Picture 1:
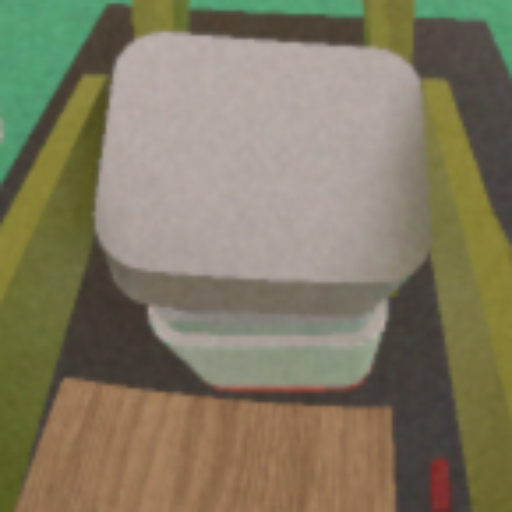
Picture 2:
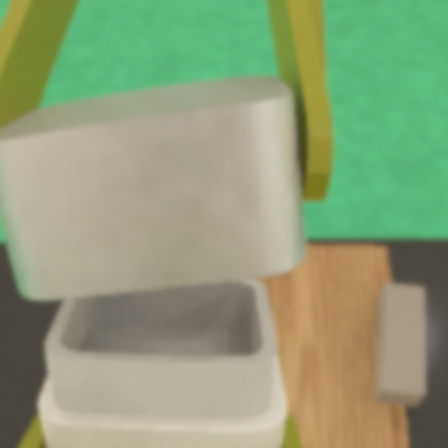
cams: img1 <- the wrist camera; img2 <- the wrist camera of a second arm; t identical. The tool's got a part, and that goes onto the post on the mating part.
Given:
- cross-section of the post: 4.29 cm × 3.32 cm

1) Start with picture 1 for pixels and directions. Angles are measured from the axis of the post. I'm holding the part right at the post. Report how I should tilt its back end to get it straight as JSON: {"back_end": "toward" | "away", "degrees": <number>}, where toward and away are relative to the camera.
{"back_end": "away", "degrees": 4}
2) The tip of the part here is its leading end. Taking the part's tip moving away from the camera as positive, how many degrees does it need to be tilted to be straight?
-4°
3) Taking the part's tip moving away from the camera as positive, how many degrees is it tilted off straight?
4°
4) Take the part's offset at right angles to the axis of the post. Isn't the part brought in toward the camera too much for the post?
No
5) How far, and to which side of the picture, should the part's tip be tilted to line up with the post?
8° to the right
